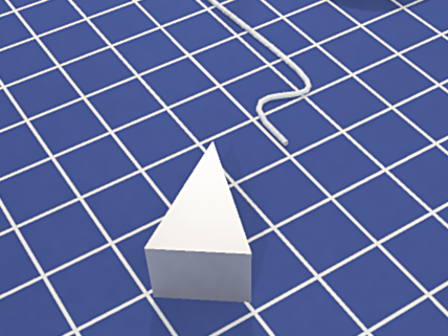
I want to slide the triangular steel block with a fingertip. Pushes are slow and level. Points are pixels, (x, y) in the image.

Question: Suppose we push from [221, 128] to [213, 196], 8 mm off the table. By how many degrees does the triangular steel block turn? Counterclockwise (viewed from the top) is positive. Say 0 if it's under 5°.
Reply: 0
